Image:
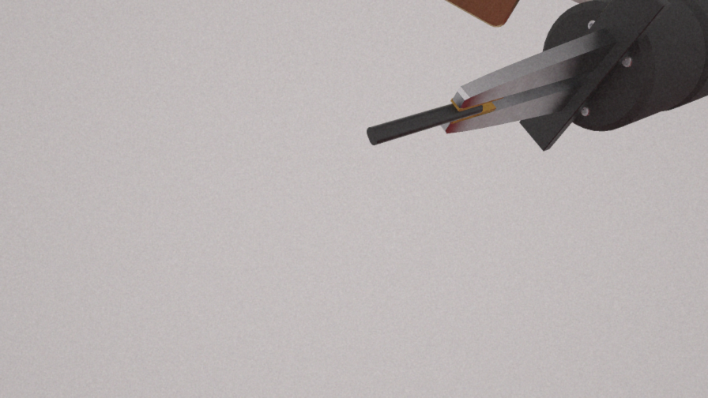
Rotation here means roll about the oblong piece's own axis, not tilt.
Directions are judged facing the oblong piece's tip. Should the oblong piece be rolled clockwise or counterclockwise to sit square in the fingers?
Counterclockwise

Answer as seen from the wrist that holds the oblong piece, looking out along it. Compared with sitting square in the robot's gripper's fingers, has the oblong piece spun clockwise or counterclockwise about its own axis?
Counterclockwise

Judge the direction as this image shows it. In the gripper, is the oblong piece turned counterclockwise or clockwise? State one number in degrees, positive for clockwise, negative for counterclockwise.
22

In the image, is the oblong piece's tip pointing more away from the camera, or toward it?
Toward

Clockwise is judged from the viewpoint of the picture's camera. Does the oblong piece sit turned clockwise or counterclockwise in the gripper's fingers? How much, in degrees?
22 degrees clockwise
